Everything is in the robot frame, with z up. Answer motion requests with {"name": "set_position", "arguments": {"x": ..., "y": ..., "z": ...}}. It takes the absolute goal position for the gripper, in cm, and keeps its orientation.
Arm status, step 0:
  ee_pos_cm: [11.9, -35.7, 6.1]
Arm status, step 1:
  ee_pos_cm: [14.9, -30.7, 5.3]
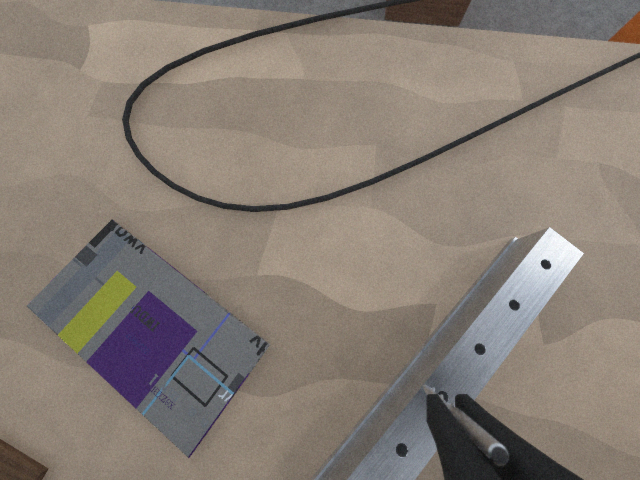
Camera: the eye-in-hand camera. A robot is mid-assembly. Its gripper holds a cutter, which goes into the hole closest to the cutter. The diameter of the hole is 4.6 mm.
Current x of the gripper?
14.9
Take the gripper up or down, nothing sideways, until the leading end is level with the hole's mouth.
{"name": "set_position", "arguments": {"x": 14.9, "y": -30.7, "z": 5.3}}
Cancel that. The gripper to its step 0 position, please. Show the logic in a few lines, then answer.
Now at [14.9, -30.7, 5.3]
Move by [-3.0, -5.0, 0.8]
x: 14.9 - 3.0 = 11.9
y: -30.7 - 5.0 = -35.7
z: 5.3 + 0.8 = 6.1
So: {"name": "set_position", "arguments": {"x": 11.9, "y": -35.7, "z": 6.1}}
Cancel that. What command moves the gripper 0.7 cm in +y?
{"name": "set_position", "arguments": {"x": 14.9, "y": -30.0, "z": 5.3}}
